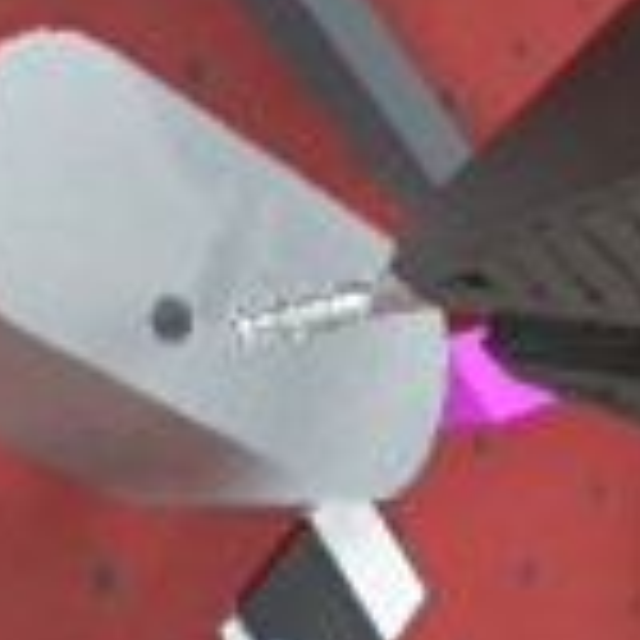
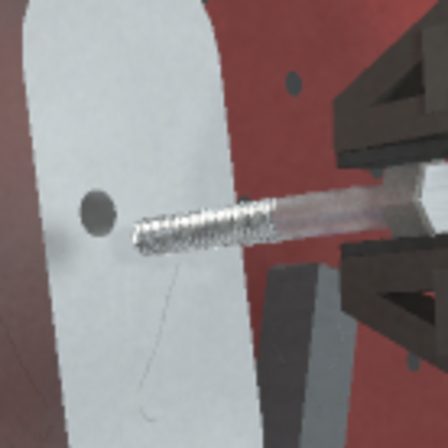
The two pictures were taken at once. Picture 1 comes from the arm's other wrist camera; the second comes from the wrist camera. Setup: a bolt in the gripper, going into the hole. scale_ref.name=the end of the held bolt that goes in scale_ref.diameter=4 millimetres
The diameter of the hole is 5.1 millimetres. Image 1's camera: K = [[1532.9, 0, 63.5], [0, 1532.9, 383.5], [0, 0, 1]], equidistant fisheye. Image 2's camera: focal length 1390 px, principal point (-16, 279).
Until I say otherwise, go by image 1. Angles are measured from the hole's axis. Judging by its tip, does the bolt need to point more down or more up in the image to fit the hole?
up
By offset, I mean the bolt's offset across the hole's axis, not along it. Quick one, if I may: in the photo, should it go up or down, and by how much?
Up, 1.7 mm
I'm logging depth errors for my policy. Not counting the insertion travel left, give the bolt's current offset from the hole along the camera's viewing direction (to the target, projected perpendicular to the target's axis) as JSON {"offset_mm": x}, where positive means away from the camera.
{"offset_mm": 2.5}
